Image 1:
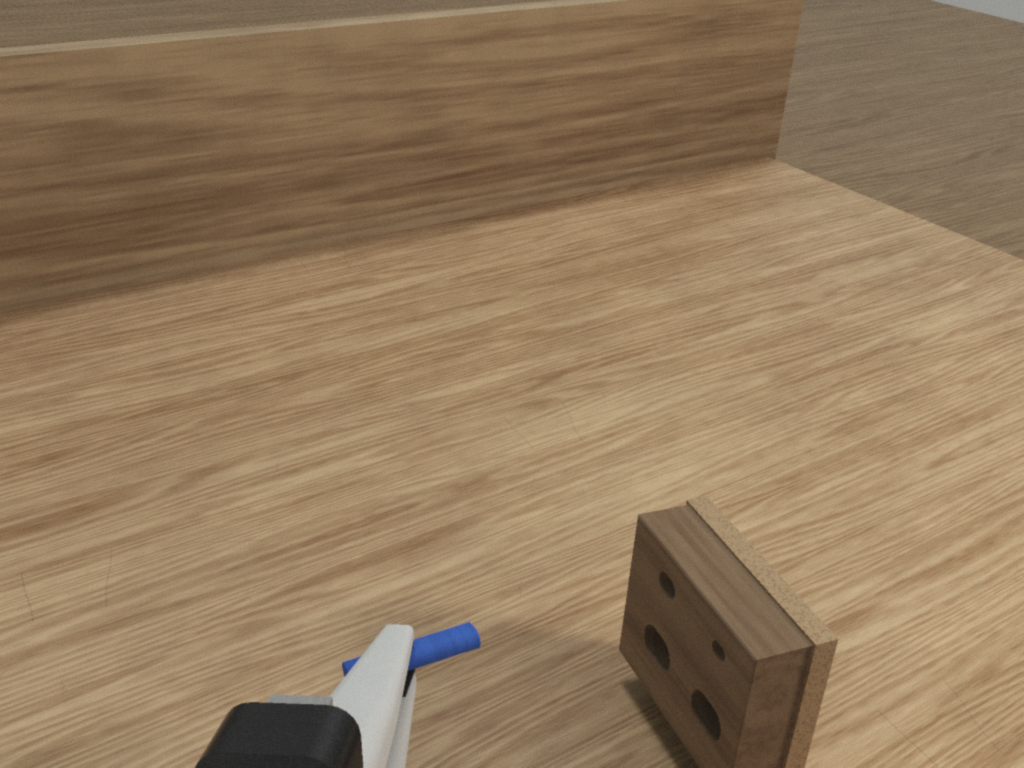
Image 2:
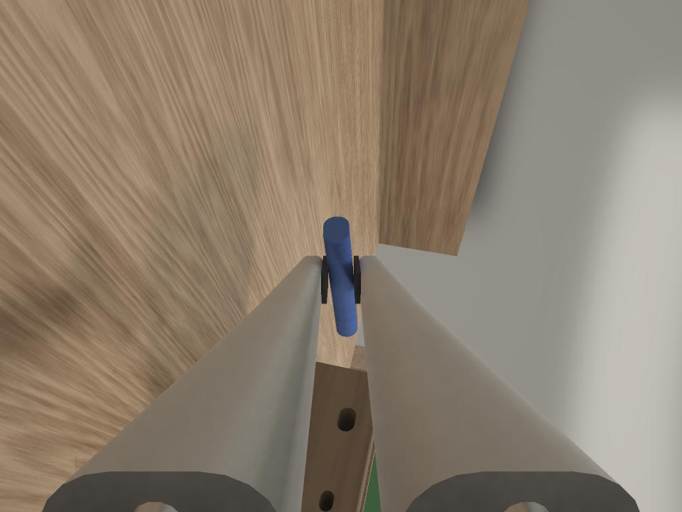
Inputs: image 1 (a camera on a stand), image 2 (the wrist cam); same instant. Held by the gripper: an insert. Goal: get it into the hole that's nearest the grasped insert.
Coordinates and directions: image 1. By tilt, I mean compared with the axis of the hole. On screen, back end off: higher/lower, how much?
Lower, 5°

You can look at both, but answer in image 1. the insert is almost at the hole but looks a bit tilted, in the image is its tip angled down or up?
its tip is angled up.

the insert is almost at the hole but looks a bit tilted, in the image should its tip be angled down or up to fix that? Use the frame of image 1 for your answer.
its tip should be angled down.

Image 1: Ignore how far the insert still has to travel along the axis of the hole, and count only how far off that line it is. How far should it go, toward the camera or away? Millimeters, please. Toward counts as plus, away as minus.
-2.3 mm

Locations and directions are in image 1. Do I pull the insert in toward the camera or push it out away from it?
Push it out away from the camera, 2.3 mm.

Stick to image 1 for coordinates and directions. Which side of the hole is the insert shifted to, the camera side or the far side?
The camera side, 2.3 mm.

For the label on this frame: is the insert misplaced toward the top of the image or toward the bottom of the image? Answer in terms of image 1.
Bottom
